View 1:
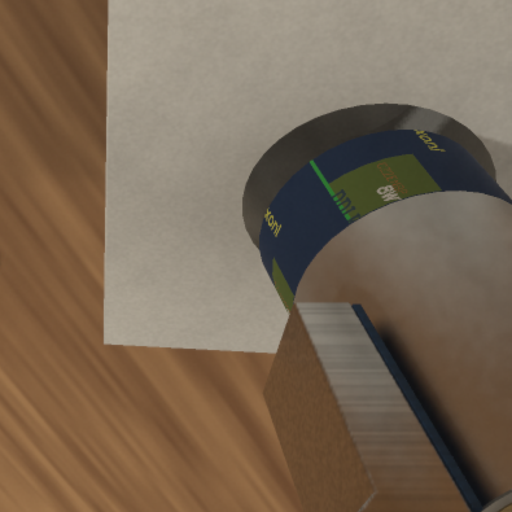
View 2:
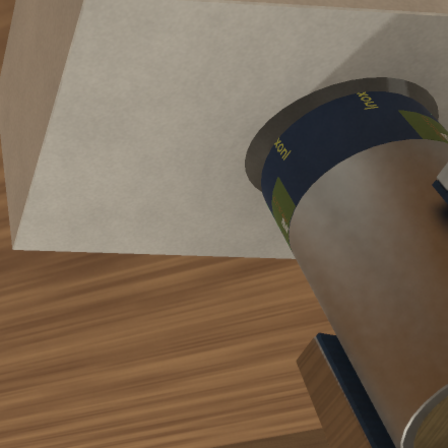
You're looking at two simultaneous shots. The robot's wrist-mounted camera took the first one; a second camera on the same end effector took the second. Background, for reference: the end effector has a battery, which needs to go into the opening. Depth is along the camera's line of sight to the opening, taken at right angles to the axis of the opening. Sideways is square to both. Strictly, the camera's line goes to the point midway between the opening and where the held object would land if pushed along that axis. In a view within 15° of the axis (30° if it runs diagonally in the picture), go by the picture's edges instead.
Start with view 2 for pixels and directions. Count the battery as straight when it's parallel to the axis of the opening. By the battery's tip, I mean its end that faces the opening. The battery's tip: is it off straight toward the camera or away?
Away, by 12°.

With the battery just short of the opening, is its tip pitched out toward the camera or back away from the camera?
Back away from the camera

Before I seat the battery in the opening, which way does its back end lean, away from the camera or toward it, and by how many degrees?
Toward the camera, by 12 degrees.

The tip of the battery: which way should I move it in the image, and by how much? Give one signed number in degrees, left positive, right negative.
-7°

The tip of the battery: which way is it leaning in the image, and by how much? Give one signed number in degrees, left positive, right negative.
7°
